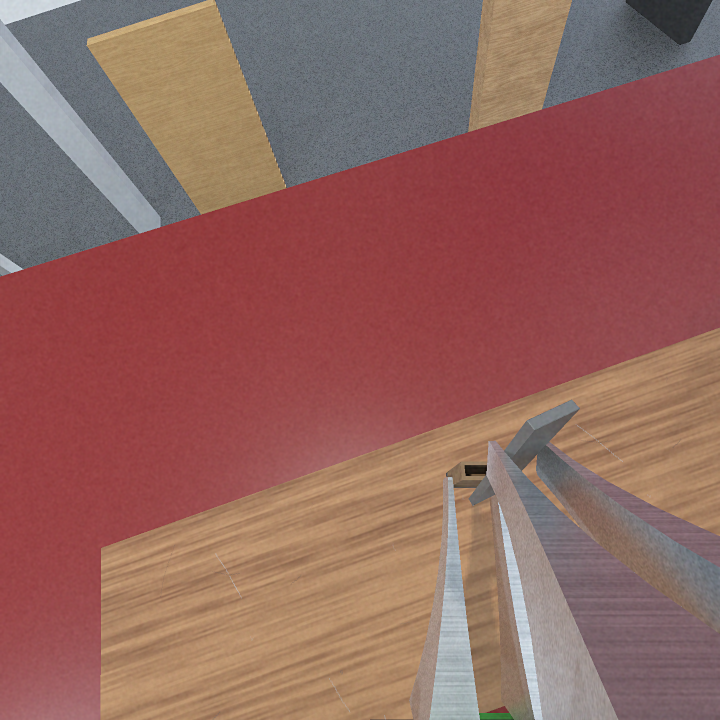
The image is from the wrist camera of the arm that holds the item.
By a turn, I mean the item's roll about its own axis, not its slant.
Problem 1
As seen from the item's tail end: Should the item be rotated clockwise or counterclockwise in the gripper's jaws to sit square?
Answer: clockwise
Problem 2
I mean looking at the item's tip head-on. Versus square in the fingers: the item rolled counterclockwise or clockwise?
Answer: clockwise
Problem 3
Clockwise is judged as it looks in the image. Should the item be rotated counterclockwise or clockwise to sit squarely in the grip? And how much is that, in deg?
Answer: 24 degrees clockwise
